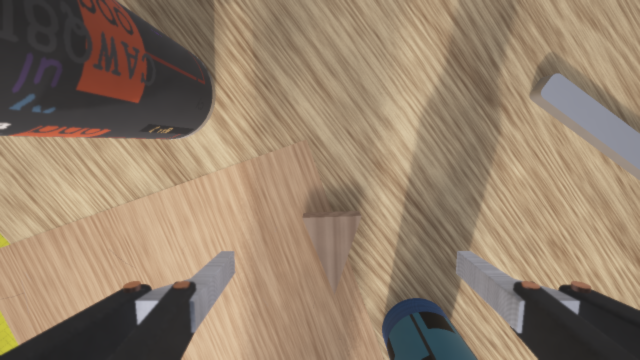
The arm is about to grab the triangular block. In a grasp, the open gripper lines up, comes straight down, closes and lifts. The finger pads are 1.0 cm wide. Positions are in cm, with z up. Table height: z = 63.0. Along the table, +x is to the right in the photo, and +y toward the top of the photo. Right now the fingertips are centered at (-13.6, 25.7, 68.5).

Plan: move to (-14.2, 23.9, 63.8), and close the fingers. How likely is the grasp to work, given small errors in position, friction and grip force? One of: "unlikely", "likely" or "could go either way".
likely

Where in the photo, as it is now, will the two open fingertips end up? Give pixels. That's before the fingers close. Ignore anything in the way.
(251, 257) and (409, 257)

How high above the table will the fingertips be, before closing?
0.8 cm
